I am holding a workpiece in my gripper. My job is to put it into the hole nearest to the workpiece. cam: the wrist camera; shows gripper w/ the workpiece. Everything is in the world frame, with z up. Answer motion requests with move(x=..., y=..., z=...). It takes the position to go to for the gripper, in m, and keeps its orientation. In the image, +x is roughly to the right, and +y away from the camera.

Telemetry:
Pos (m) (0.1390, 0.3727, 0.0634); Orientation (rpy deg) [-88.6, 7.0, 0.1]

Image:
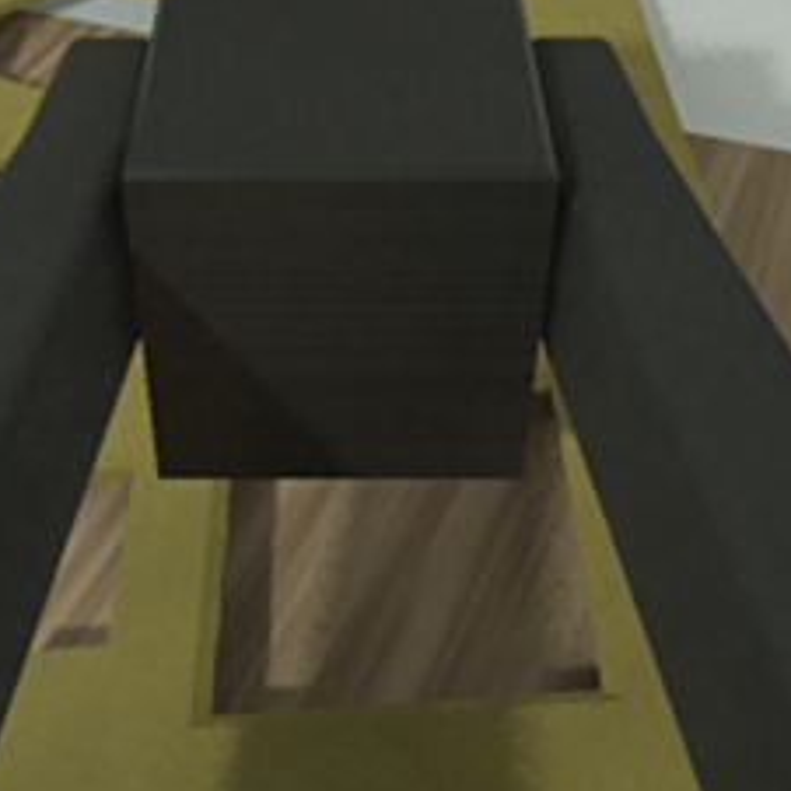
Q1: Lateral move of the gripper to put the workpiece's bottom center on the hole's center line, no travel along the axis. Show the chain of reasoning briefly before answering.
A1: Now at (0.1390, 0.3727, 0.0634)
Move by (0.0038, -0.0051, 0.0000)
x: 0.1390 + 0.0038 = 0.1428
y: 0.3727 - 0.0051 = 0.3676
z: 0.0634 + 0.0000 = 0.0634
Answer: move(x=0.1428, y=0.3676, z=0.0634)
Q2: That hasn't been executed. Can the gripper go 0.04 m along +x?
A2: move(x=0.1790, y=0.3727, z=0.0634)
